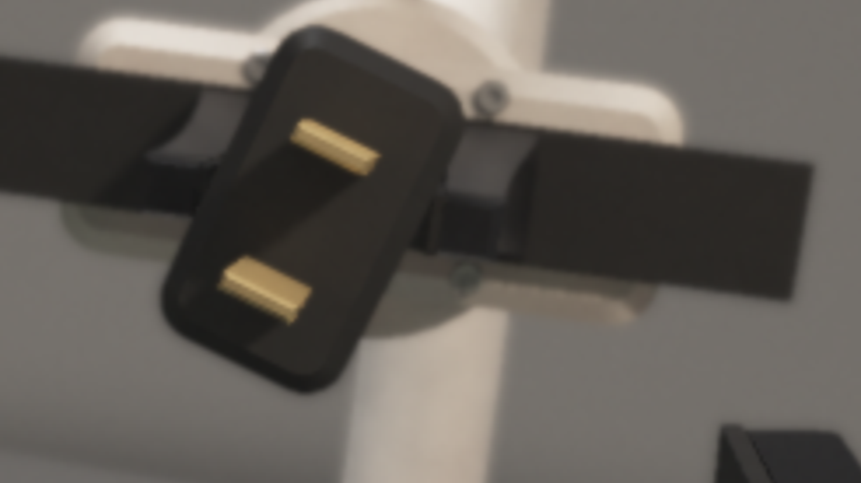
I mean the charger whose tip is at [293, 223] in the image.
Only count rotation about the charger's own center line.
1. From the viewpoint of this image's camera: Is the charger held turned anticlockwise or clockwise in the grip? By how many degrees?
Clockwise, 19°
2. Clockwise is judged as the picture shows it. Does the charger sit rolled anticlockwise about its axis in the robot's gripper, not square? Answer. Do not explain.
No
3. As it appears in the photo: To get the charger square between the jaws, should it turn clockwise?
No
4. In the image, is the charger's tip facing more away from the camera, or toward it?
Toward
